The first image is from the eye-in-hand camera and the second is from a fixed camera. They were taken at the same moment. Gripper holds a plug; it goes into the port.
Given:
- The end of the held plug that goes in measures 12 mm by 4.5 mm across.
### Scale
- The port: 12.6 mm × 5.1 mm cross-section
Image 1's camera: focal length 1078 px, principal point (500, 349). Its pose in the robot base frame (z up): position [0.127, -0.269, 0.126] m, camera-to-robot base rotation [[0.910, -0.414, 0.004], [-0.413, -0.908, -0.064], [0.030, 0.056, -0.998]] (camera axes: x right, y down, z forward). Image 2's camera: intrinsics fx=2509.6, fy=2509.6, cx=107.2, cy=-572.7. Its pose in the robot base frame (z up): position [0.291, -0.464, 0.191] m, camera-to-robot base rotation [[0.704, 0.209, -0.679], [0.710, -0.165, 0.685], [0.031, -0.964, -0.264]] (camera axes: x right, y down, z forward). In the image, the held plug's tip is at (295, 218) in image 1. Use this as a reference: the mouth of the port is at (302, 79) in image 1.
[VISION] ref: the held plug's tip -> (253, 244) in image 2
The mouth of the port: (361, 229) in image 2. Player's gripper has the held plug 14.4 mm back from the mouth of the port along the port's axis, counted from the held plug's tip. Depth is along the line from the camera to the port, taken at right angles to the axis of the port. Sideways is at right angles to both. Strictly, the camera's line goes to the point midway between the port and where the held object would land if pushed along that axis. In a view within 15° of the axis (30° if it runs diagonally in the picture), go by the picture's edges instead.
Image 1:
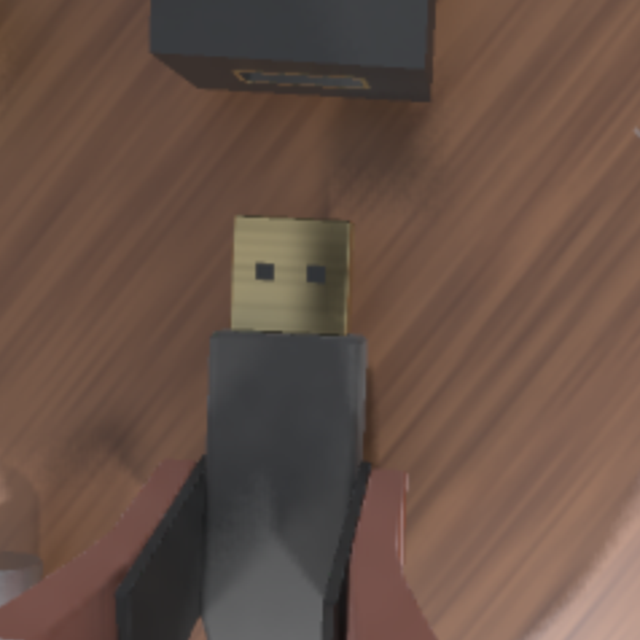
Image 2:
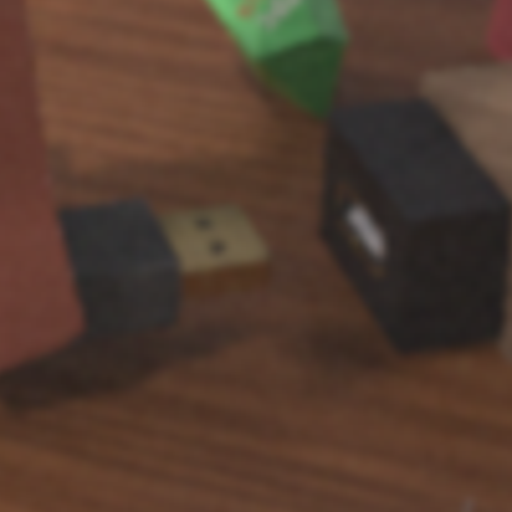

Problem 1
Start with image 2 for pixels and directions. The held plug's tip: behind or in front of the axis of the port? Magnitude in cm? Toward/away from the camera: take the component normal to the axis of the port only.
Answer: 0.01 cm in front
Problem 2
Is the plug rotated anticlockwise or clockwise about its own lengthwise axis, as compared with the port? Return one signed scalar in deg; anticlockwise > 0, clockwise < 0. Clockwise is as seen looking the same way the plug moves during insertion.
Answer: 0
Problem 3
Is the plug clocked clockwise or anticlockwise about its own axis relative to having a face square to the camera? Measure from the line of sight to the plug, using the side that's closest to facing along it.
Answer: clockwise
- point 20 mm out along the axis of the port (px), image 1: (294, 272)
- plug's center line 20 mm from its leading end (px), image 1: (288, 408)
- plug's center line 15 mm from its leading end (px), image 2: (138, 263)
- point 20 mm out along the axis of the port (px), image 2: (211, 252)
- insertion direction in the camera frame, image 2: [0.95, -0.05, 0.29]
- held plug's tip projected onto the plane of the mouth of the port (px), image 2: (361, 228)
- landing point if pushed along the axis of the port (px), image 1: (301, 79)
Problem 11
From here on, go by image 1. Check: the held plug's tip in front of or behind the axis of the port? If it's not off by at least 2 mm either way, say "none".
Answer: none
